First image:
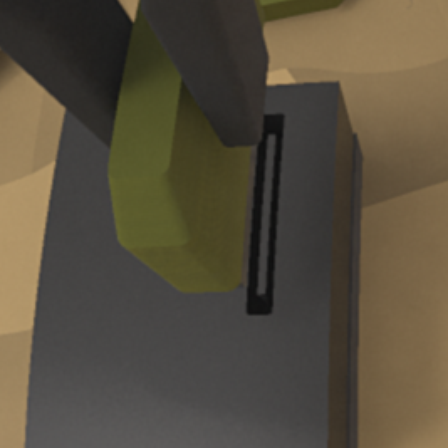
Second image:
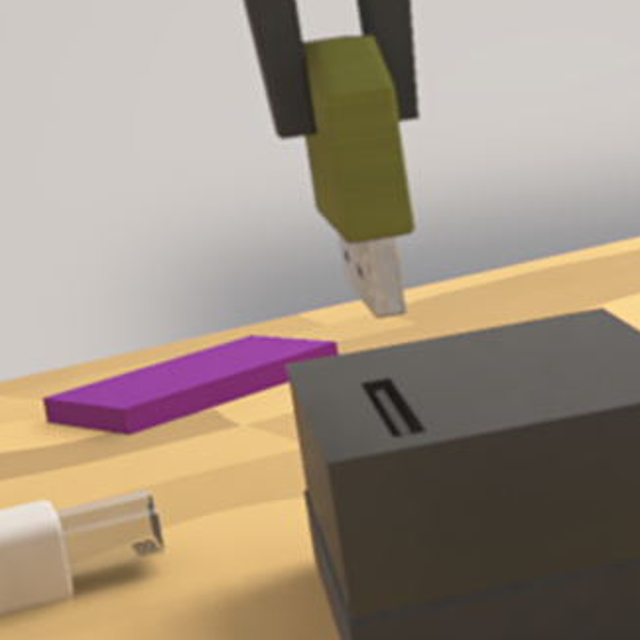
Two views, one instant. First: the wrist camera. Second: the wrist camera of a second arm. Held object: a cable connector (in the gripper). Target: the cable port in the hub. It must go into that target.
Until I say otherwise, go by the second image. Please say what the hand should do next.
It's lined up and straight, so slide it straight in.
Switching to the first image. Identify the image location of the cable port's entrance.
(265, 209)
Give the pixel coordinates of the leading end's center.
(240, 171)
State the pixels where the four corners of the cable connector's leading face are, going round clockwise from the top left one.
(238, 69), (264, 67), (246, 288), (217, 289)
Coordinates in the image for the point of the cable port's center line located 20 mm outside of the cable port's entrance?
(230, 155)
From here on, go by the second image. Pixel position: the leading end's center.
(373, 295)
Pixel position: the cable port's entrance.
(391, 405)
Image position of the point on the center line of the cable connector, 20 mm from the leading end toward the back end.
(350, 145)
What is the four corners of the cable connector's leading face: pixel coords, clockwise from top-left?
(344, 280), (372, 275), (407, 313), (375, 319)
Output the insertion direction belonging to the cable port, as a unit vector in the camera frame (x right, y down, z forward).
[0.13, 0.98, 0.16]
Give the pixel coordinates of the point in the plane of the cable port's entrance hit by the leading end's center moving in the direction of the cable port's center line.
(390, 405)
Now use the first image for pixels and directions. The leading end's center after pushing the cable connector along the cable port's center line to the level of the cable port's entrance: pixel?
(265, 209)
